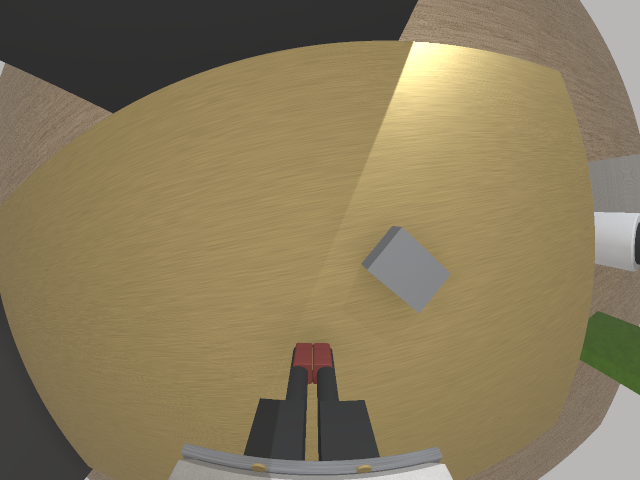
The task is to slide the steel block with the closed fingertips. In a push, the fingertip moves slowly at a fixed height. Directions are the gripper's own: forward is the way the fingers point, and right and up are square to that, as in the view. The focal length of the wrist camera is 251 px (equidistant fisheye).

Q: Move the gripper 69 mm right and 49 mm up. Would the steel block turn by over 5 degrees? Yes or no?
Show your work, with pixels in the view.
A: The push goes from [312, 352] to [418, 283].
In the view, it goes mostly right.
The center of mass is at [406, 269].
The push's line passes below the center of mass.
Pushing right, below the center of mass, turns it counterclockwise.
Answer: Yes
